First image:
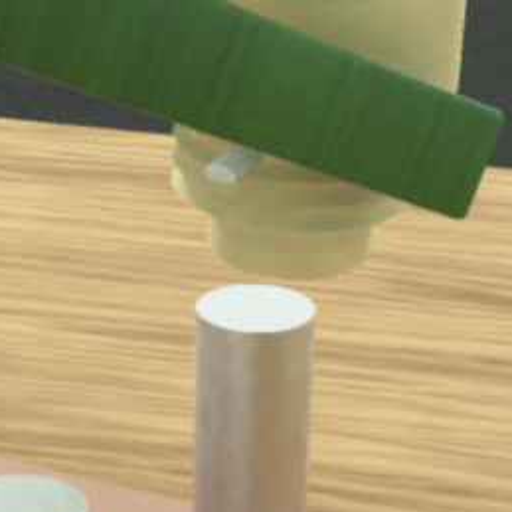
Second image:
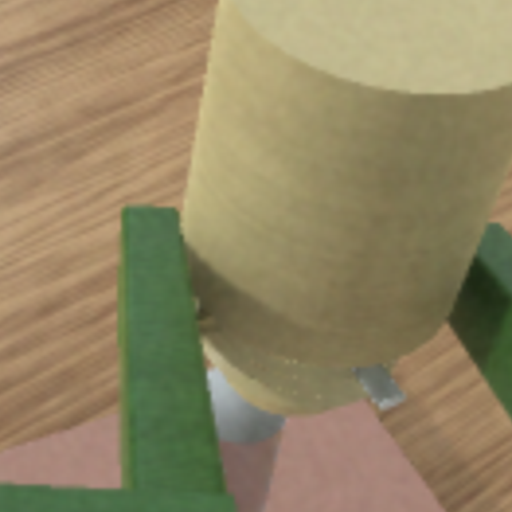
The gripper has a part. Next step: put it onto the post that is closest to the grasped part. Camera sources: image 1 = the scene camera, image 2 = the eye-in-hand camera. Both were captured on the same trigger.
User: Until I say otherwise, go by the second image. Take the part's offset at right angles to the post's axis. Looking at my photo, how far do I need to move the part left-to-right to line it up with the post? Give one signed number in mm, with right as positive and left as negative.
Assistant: -6 mm
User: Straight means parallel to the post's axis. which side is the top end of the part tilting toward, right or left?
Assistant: right
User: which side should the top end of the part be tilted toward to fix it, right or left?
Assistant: left
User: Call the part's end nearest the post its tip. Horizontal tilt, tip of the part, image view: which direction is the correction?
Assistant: Right
